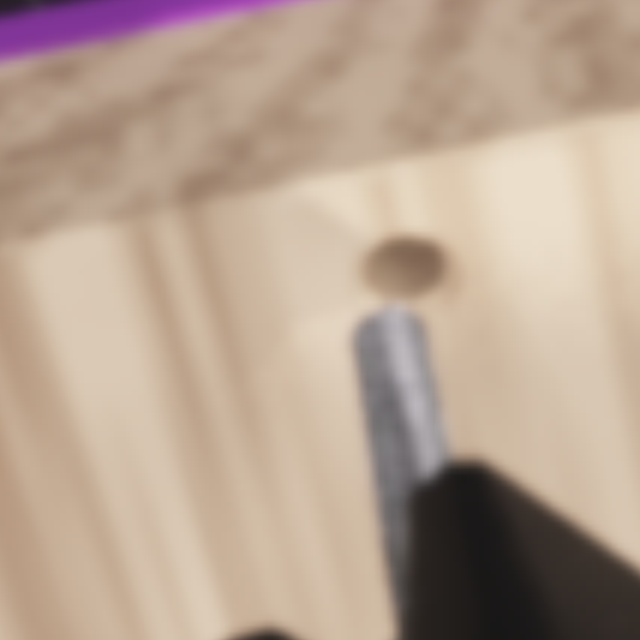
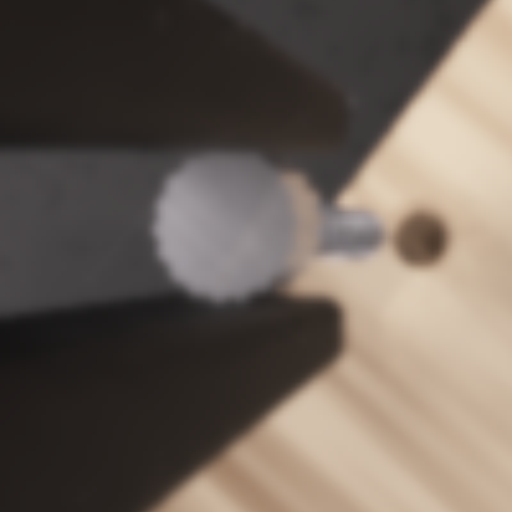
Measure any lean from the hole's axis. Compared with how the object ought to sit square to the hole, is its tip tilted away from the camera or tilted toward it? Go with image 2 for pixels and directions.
Away from the camera
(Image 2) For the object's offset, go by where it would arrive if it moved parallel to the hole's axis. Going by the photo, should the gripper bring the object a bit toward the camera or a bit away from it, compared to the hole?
A bit toward the camera, 2.9 mm.
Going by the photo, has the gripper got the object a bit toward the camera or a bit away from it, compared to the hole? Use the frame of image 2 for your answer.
A bit away from the camera, 2.9 mm.
